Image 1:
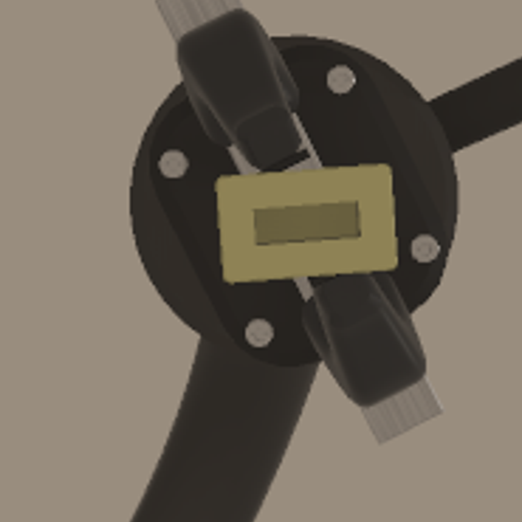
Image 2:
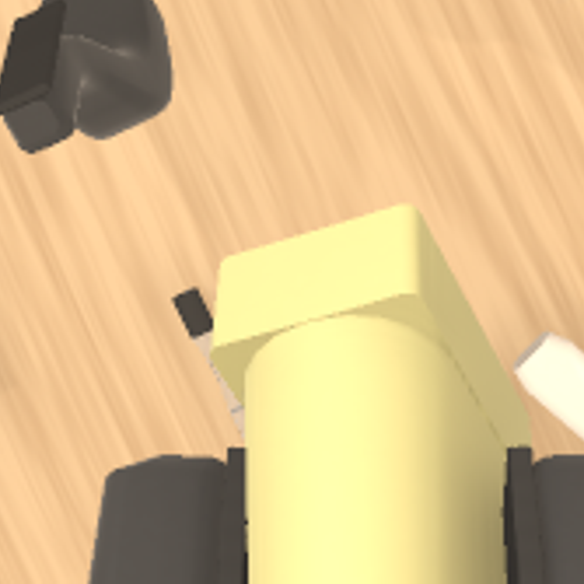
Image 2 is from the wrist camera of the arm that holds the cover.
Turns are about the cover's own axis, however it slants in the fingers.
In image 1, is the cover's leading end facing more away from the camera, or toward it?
Toward

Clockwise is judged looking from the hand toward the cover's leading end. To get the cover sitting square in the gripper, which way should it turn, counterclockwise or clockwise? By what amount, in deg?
22° clockwise

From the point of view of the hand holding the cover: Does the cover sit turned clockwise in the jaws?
No

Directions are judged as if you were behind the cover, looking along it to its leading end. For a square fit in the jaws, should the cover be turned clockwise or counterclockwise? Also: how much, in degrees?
22° clockwise

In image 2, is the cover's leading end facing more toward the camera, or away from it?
Away

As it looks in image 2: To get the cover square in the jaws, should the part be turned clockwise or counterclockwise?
Clockwise
